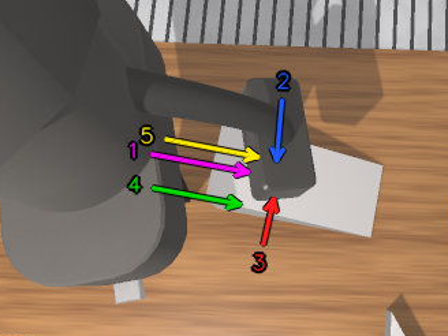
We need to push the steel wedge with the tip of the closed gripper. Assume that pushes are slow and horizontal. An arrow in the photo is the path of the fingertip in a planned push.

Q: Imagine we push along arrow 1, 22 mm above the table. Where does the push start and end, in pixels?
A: From (152, 154) to (247, 172)

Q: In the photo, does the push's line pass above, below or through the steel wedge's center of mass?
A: Through it

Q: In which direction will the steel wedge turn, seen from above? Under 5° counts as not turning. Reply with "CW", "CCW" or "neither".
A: neither
